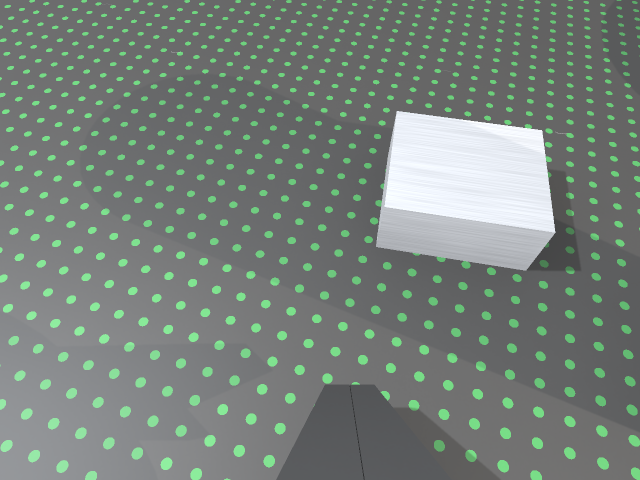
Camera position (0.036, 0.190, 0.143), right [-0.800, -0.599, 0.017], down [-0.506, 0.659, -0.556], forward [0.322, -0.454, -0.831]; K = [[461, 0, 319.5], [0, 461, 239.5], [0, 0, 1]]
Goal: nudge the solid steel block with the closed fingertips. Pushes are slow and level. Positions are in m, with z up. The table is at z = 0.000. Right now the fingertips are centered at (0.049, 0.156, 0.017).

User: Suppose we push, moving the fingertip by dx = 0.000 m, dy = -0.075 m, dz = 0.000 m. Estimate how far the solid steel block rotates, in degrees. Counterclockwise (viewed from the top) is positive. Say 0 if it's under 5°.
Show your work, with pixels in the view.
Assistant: The push goes from (349, 392) to (474, 216).
In the view, it goes mostly up.
The center of mass is at (459, 188). Projected to the push's height, it's at (463, 178).
The push's line passes right of the center of mass.
Pushing up, right of the center of mass, turns it counterclockwise.
Answer: 11
